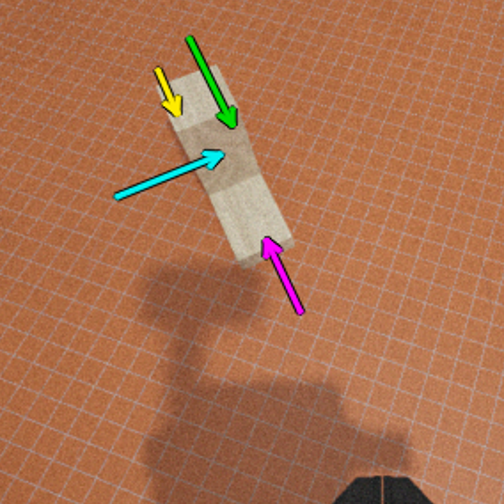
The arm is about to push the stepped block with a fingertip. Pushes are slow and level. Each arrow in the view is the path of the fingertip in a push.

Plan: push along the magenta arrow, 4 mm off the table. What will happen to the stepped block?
It slides along with almost no turn.
